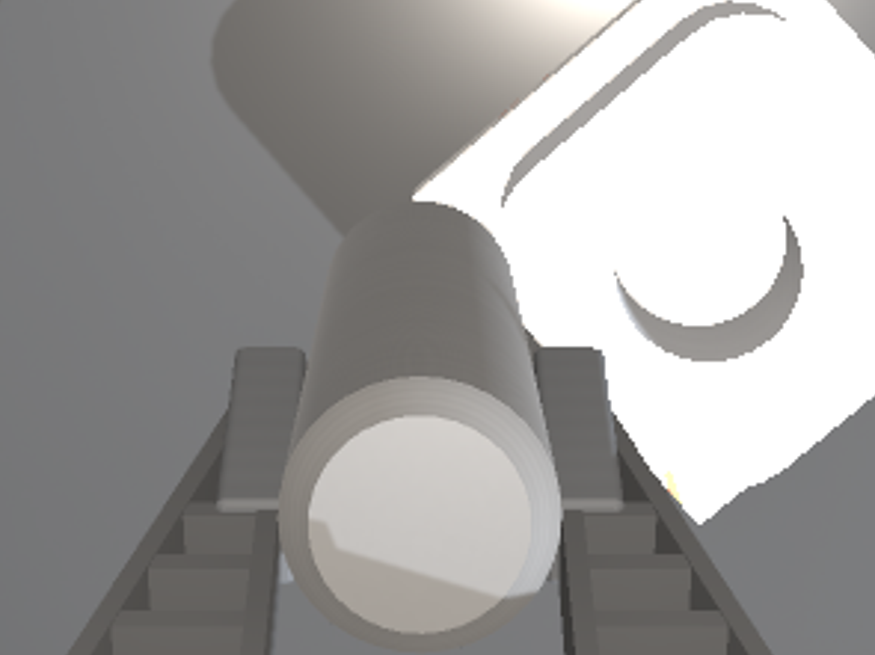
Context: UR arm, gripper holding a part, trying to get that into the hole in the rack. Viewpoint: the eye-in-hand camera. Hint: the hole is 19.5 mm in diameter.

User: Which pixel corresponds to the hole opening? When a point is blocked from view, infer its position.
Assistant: (708, 270)

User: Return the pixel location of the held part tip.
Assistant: (419, 290)

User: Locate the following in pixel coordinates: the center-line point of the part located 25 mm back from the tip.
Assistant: (419, 348)

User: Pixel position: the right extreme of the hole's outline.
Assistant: (803, 271)

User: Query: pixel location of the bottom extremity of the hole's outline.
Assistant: (707, 362)

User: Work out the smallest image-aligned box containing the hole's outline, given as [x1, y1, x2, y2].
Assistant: [614, 177, 803, 362]

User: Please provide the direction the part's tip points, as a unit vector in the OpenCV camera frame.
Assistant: [0.00, -0.10, 0.99]

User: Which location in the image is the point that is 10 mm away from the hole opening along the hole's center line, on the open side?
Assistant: (716, 290)

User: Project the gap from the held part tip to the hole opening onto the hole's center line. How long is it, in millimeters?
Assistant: Unclear from nearly end-on: about 10 to 34 mm. A look from the side would help.

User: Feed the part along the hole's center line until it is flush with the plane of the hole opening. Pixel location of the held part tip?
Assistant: (430, 254)

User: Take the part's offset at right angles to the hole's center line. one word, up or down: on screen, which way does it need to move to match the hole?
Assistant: down

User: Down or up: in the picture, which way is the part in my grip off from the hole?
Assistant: up

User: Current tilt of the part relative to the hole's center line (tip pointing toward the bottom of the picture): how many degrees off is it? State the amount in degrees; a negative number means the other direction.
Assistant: 0
